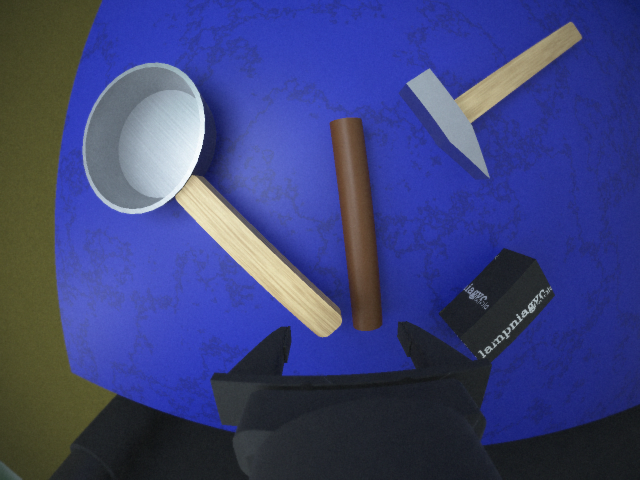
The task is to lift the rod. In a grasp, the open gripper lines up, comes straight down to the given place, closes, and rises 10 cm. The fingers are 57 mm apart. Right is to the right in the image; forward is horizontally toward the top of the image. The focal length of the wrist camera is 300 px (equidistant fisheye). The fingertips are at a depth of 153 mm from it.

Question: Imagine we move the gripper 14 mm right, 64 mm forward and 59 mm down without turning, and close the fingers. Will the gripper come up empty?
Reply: Yes

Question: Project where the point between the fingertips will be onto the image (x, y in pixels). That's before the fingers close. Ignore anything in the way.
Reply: (360, 205)

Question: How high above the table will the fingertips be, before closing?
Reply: 23 mm
